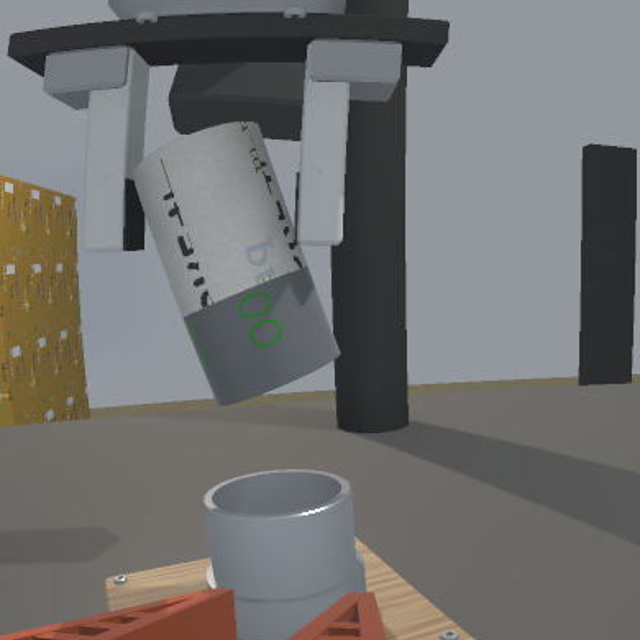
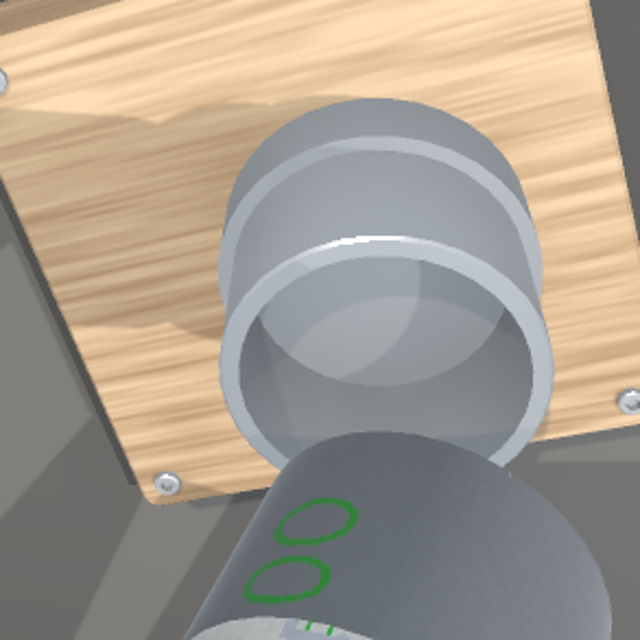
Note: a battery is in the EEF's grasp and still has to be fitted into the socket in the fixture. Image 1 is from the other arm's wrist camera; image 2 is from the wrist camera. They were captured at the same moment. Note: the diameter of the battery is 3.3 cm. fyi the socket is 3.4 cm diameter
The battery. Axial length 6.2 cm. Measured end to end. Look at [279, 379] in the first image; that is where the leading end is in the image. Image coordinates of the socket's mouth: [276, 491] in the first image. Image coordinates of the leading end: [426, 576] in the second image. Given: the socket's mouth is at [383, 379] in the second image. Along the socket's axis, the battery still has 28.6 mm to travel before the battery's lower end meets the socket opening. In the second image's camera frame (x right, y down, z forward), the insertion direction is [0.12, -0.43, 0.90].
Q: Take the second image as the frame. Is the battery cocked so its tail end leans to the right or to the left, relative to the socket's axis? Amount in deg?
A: Left, 19 degrees
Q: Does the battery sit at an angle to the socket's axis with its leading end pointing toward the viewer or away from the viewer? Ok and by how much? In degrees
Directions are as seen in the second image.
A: Away, 4 degrees
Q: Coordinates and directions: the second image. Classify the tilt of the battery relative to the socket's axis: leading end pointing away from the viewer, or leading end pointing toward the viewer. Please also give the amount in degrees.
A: Away, 4 degrees
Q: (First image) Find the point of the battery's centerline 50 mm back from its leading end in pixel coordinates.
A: [208, 190]
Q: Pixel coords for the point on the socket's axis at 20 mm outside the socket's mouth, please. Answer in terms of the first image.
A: [269, 414]
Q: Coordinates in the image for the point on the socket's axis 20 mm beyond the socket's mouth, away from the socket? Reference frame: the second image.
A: [391, 505]
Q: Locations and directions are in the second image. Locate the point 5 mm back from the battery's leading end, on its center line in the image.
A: [412, 615]
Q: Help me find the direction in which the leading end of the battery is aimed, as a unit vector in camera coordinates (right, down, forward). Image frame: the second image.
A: [0.43, -0.37, 0.82]
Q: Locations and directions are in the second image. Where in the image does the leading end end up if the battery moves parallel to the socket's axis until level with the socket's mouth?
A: [408, 382]
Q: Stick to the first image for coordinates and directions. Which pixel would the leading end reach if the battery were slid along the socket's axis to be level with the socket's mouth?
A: [287, 490]
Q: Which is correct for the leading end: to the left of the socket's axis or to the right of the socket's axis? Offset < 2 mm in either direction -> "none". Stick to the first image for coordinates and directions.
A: Right
